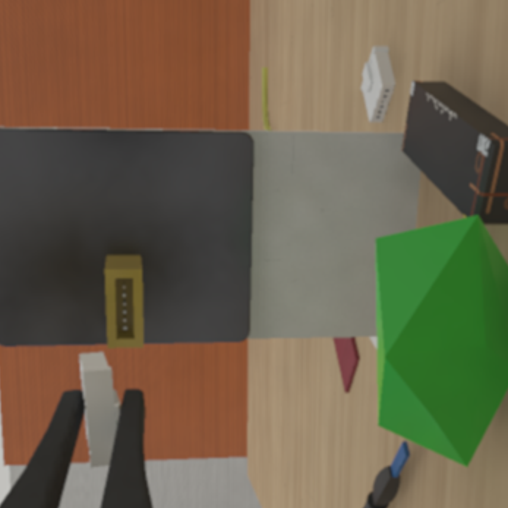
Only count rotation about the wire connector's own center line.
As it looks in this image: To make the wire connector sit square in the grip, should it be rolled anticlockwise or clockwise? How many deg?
clockwise, 1°
